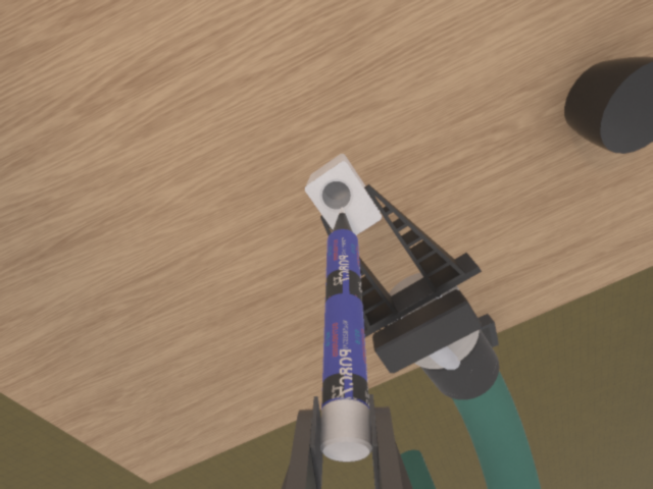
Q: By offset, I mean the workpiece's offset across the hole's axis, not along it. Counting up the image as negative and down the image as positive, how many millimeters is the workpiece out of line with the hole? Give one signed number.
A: +6.7 mm
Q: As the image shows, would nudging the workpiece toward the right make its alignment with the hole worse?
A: Yes
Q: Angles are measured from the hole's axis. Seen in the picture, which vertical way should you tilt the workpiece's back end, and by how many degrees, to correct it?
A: Up, 20.4°
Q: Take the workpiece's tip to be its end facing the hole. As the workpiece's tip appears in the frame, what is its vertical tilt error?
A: Tip tilted up
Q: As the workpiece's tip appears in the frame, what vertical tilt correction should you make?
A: Tip tilted down
